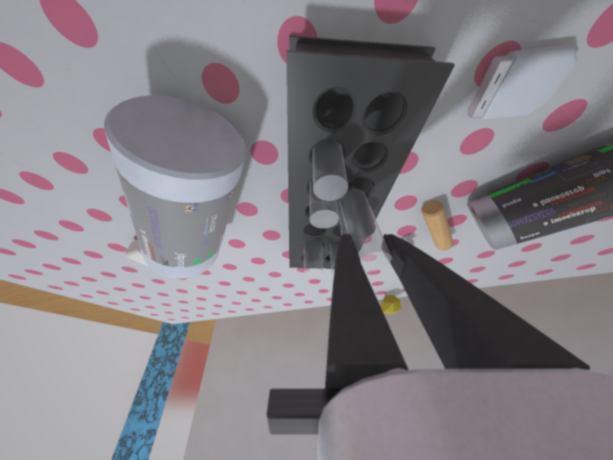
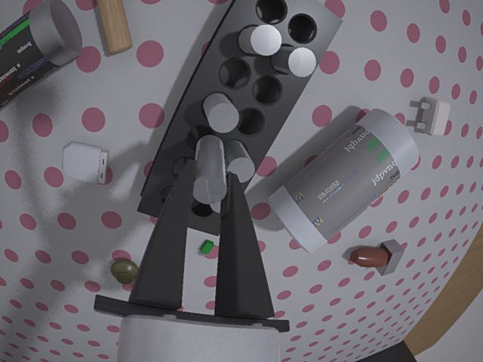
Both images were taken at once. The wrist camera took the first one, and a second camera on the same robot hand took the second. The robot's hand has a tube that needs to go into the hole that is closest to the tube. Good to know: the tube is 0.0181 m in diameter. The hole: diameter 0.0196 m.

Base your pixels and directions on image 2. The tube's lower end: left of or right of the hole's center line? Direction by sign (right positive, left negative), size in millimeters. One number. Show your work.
Tip at (210, 146), hole at (201, 139)
Gap along the axis ≈ 8.9 mm
Pushed straight in, it lands at (208, 142)
Its miss has a component of 6.8 px right
Scale that way ≈ 1.41 px/mm
Offset = 6.8 / 1.41 = 4.8 mm
=> 4.8
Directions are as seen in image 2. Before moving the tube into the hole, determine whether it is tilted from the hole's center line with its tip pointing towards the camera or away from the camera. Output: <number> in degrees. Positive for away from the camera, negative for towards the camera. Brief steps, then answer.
If it were straight, the tube would be seen about 22° from end-on
It's seen about 25° from end-on
Its back end leans 25 - 22 = 3° away from the camera, so its tip points towards the camera
=> -3
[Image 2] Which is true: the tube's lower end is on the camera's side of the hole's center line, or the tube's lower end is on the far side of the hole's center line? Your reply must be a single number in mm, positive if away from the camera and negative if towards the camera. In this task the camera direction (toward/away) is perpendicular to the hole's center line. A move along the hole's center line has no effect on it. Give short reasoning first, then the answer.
Image 2: tip at (210, 146), hole at (201, 139)
Image 1: tip at (351, 198), hole at (358, 189)
Let g be the gap along the axis, d the offset away from image 2's camera, and s the offset to the right in image 2
s ≈ 4.8 mm
In image 2 it looks 5.8 mm out along the axis: 0.34 g + 0.94 d - 0.03 s = 5.8
In image 1 it looks 5.1 mm out along the axis: 0.7 g - 0.68 d + 0.2 s = 5.1
Solving: g = 8.9 mm, d = 3.1 mm
=> 3.1
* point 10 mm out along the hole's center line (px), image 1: (360, 199)
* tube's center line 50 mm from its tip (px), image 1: (372, 258)
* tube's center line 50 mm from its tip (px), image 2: (209, 187)
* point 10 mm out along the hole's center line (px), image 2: (202, 144)
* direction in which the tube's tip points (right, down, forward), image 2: [-0.09, -0.54, 0.84]
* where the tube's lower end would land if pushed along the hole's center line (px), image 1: (350, 189)
